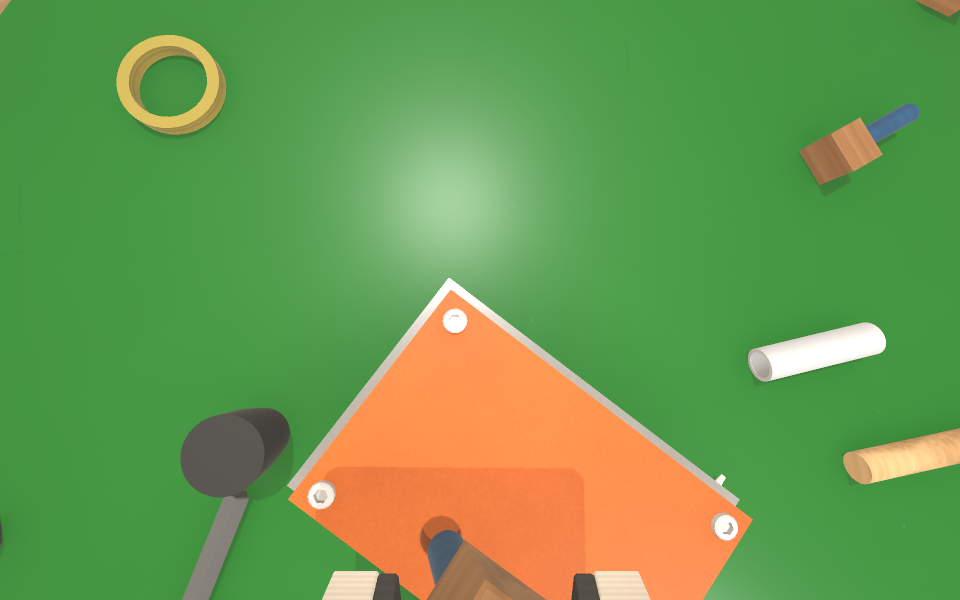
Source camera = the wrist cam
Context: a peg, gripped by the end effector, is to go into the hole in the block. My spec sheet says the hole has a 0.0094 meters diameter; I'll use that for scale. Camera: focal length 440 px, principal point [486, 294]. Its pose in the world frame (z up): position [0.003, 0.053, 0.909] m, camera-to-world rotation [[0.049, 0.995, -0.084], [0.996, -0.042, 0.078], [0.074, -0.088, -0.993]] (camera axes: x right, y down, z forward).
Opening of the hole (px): [440, 537]
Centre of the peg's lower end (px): [446, 550]
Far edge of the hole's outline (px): [439, 559]
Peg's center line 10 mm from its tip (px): [454, 572]
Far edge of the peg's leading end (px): [445, 572]
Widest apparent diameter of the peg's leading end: 43 px
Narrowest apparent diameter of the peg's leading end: 37 px
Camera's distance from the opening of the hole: 11.6 cm
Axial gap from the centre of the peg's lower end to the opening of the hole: 1.64 cm
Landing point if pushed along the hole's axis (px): [447, 516]

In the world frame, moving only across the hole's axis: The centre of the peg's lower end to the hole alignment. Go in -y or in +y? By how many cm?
0.19 cm -y

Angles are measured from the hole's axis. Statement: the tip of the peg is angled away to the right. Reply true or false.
false

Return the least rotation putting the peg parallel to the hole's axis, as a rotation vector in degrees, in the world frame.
[9, 5, 0]

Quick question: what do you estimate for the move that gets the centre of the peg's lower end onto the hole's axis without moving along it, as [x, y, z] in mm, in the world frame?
[4.7, -1.9, 0.0]

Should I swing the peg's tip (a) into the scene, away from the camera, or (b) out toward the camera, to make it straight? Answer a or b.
b

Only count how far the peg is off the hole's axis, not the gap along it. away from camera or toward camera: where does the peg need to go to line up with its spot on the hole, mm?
away from camera, 4.8 mm

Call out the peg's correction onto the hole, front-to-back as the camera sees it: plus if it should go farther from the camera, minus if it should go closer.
+4.8 mm

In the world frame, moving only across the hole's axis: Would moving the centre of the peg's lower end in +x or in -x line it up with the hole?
+x
